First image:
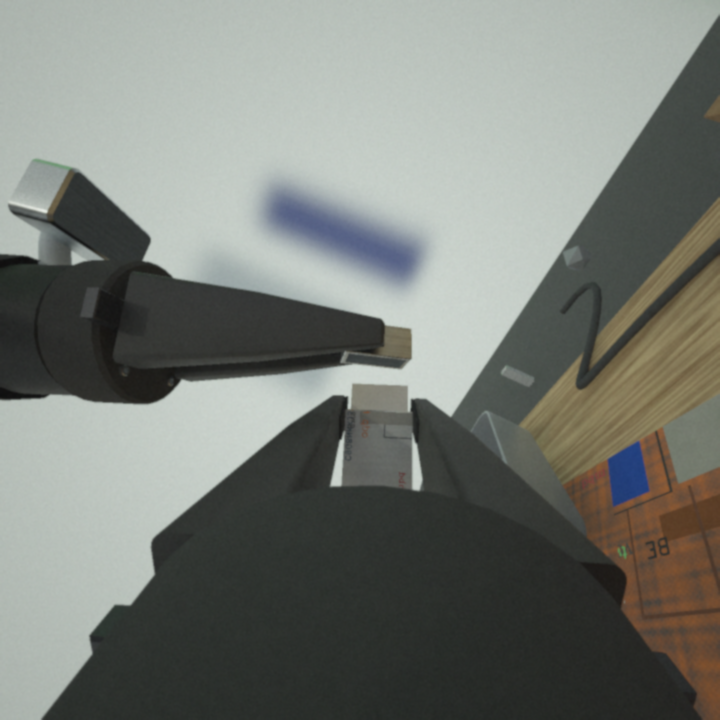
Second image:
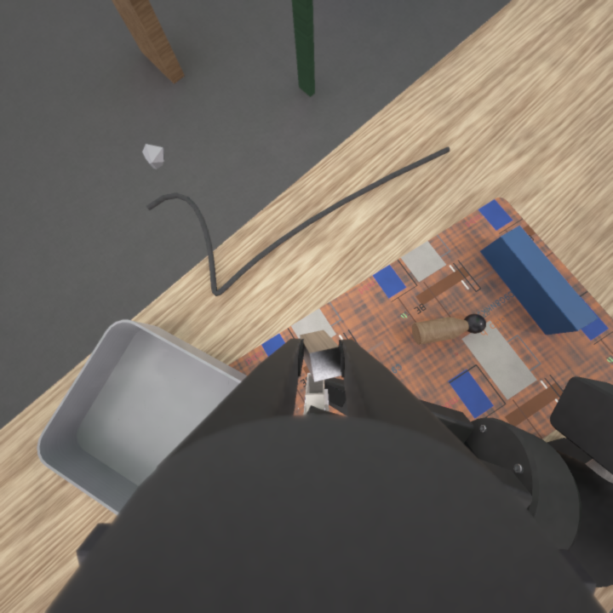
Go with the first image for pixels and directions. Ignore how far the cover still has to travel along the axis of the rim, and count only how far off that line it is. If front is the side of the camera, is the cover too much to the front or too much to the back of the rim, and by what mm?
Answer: Too much to the front, 4.7 mm.
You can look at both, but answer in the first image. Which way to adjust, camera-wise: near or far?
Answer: Far.
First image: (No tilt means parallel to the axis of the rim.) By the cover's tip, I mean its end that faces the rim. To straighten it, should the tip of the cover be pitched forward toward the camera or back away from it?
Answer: The tip should be pitched back away from the camera.
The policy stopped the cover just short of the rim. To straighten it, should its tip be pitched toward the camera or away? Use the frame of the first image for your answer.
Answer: Its tip should be pitched away from the camera.
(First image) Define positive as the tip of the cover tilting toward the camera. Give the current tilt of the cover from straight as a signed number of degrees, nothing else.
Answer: 5
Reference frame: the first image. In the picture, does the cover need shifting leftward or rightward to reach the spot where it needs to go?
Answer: It needs shifting rightward.
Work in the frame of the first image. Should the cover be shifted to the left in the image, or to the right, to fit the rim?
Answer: It should be shifted to the right.
